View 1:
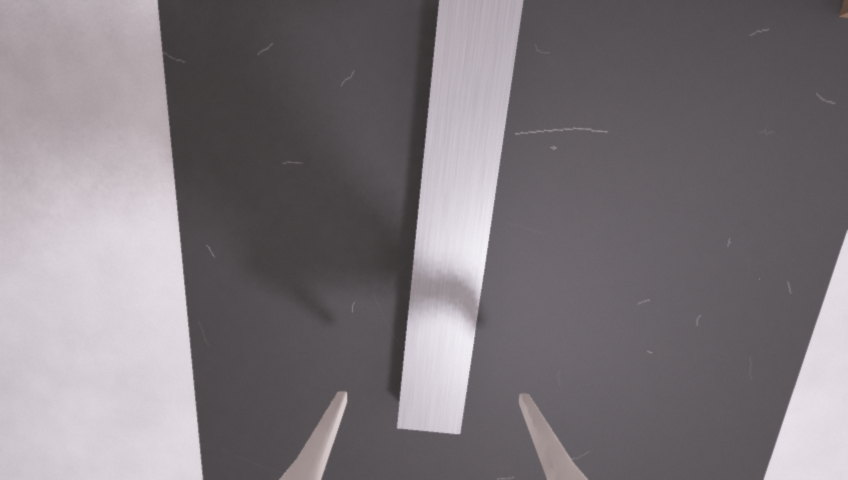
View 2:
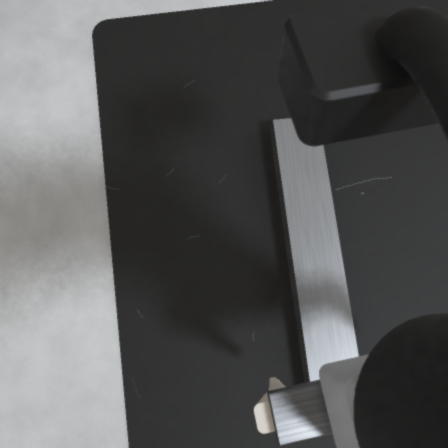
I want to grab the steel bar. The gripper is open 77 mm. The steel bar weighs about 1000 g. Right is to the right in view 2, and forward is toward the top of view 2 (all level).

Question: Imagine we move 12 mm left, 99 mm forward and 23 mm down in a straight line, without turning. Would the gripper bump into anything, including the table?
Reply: No.
